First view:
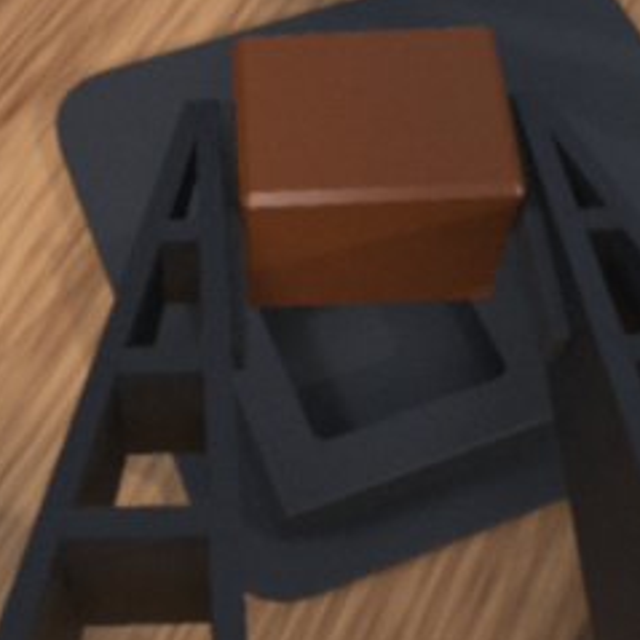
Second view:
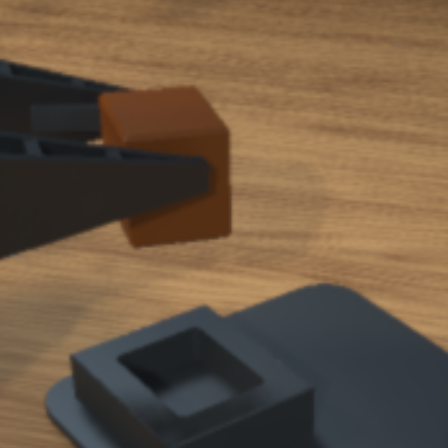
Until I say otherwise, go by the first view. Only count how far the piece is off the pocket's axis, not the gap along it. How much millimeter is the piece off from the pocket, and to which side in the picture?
6.3 mm to the left

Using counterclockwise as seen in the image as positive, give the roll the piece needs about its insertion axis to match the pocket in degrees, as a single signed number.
19

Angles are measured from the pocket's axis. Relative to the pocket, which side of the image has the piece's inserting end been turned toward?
Right

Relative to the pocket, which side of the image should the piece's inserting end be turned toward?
Left

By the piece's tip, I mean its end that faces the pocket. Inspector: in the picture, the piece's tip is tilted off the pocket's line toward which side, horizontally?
Right

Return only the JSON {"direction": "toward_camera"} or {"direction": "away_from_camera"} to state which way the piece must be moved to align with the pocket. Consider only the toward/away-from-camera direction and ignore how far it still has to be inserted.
{"direction": "away_from_camera"}

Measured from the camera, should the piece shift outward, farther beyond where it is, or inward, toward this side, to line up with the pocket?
Outward

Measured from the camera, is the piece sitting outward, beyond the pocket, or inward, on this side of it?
Inward
